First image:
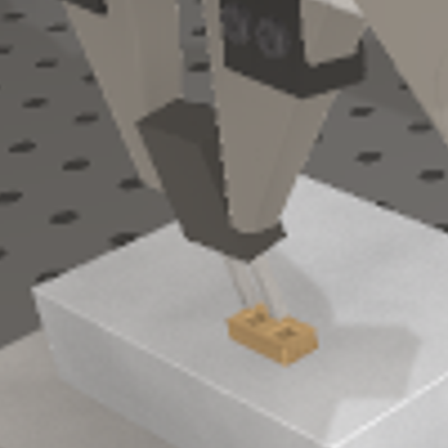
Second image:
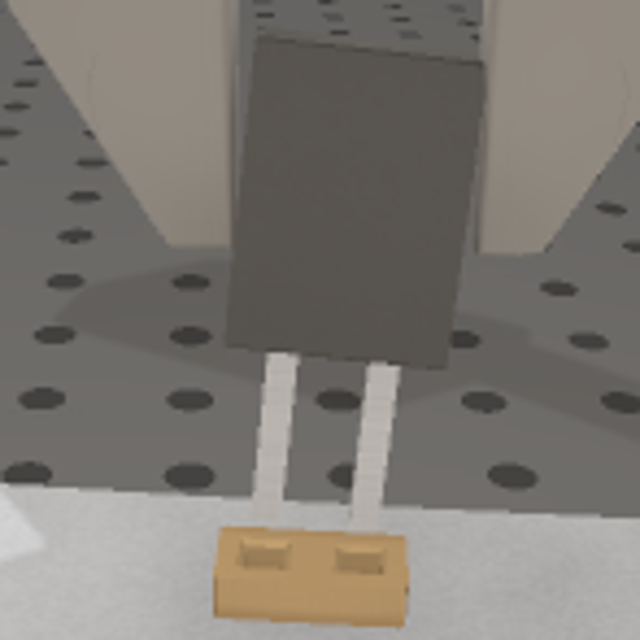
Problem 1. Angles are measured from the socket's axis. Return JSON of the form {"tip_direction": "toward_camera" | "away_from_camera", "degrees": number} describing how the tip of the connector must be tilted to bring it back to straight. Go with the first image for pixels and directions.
{"tip_direction": "toward_camera", "degrees": 2}
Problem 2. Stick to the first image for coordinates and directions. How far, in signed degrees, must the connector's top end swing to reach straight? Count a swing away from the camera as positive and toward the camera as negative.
+2°
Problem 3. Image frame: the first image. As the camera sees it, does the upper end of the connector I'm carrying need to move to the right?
Yes
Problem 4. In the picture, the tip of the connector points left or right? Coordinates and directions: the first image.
right
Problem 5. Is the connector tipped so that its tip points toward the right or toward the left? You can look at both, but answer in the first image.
Its tip points toward the right.
